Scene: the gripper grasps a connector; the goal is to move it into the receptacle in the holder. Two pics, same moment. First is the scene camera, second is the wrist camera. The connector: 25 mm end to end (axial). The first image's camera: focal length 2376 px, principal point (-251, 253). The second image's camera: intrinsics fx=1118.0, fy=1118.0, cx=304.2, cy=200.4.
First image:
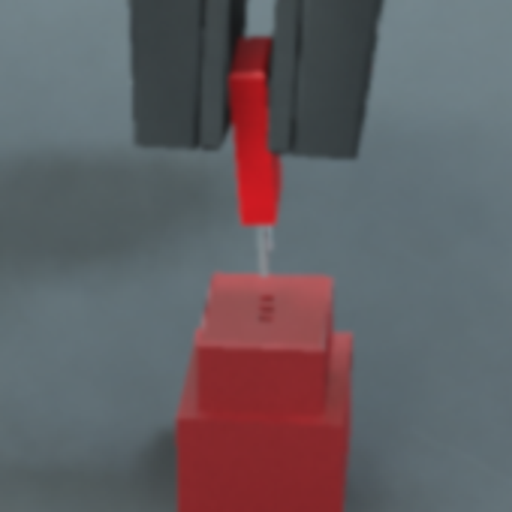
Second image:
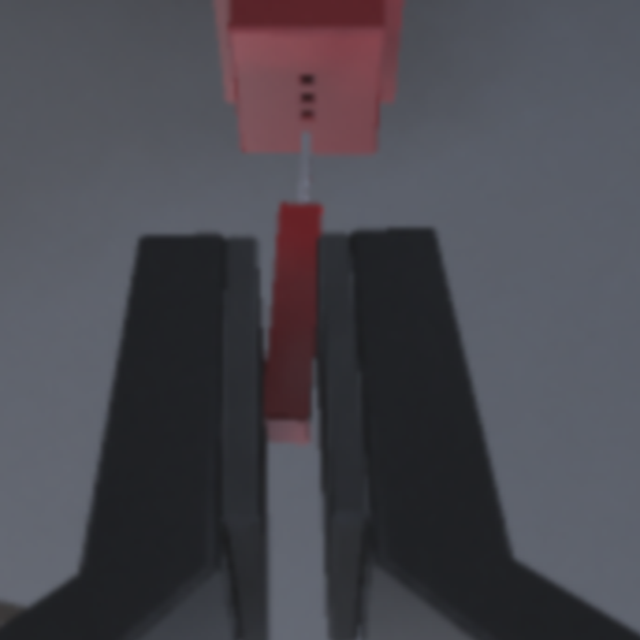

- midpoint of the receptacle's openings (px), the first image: (266, 308)
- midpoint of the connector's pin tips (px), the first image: (266, 262)
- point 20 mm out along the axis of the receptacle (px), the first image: (265, 133)
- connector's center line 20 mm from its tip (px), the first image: (253, 95)
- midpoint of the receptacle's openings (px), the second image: (307, 98)
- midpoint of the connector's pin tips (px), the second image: (307, 147)
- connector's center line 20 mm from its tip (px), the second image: (291, 373)
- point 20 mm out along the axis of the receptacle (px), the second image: (304, 299)
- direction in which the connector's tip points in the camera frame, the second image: [0.06, -0.91, 0.41]
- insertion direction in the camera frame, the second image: [0.02, -0.85, 0.53]
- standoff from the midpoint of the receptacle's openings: 5.4 mm
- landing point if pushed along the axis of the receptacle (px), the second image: (307, 98)
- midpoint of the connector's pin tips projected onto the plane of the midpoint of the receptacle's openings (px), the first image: (266, 307)
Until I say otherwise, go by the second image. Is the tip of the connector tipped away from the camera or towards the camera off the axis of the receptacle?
towards
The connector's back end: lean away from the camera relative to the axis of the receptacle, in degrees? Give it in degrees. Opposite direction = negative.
8.1
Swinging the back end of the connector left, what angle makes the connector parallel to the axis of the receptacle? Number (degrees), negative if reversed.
-2.8
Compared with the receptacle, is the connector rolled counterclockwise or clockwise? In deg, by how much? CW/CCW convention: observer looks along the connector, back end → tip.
clockwise, 0.6°
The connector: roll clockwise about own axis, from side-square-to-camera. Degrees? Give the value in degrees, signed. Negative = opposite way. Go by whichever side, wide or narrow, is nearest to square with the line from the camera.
-2.3
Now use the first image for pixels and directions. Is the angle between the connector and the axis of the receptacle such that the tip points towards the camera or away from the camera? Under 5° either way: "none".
away
